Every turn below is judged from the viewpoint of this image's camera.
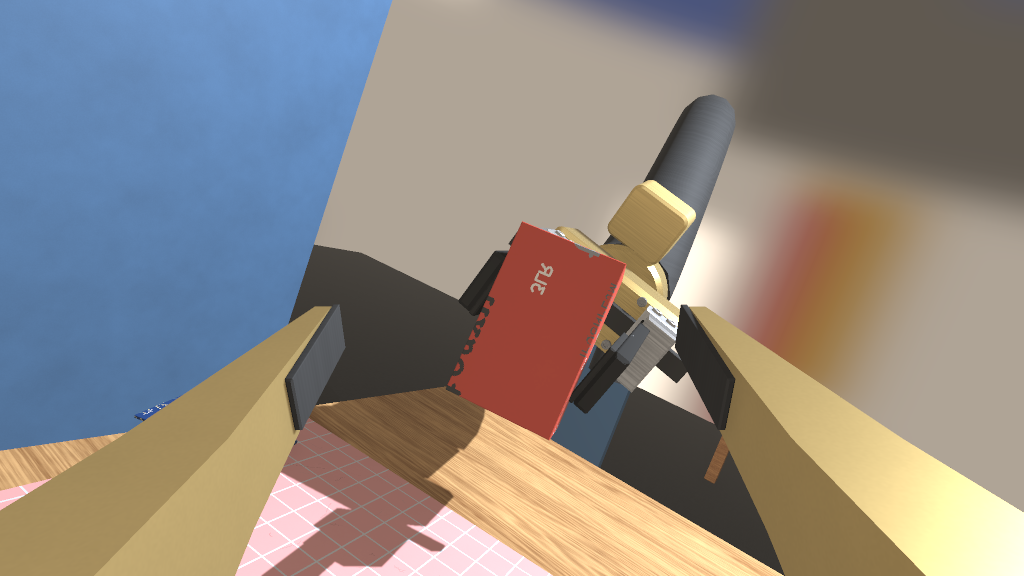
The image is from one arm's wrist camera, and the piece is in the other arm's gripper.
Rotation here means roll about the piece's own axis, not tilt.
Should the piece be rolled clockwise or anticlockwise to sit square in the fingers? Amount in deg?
Clockwise, 16°
